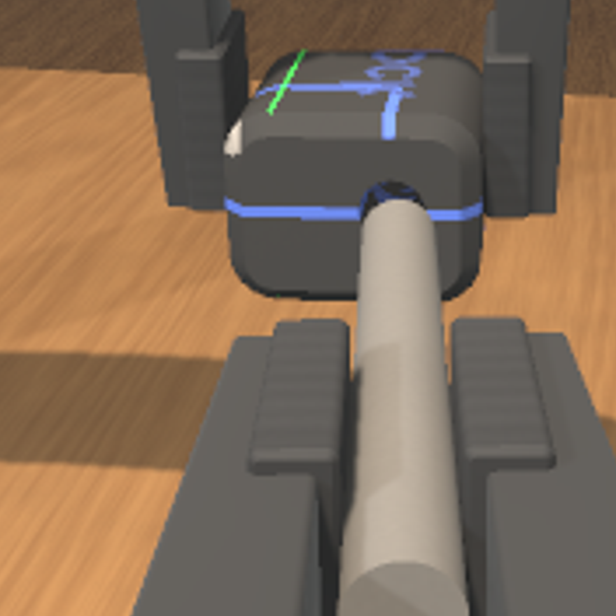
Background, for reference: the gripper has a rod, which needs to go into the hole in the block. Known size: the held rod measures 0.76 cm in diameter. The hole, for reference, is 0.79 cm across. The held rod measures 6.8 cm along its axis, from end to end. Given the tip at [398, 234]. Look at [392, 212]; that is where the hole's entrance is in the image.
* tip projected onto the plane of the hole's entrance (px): [413, 167]
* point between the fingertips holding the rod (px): [400, 409]

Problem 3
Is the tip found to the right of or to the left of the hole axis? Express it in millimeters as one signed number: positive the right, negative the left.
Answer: +1.3

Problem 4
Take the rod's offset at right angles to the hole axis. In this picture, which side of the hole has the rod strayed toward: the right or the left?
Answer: It has strayed toward the right.
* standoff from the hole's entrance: 19.5 mm

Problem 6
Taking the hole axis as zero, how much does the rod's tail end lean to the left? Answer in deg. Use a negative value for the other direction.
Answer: -4.3

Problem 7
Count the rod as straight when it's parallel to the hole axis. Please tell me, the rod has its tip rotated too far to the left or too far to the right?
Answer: Too far to the left.
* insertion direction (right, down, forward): [0.08, -0.30, 0.95]
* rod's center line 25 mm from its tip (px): [399, 329]
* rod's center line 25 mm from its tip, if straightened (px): [372, 349]
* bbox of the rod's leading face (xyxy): [362, 199, 435, 268]

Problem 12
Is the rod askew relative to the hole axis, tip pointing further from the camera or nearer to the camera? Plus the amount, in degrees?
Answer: 5.6° further

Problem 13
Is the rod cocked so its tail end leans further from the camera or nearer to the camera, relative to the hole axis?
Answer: nearer

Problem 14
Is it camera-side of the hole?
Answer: Yes.

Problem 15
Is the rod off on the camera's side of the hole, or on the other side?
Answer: the camera's side
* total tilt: 7.1°
